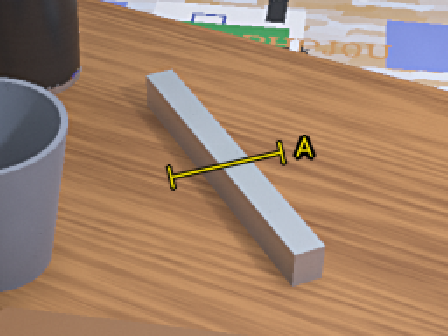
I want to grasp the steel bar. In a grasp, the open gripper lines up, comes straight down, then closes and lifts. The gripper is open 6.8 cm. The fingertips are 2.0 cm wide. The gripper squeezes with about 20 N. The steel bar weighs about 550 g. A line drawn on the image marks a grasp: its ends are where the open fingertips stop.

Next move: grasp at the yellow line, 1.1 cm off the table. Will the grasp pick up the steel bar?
Yes
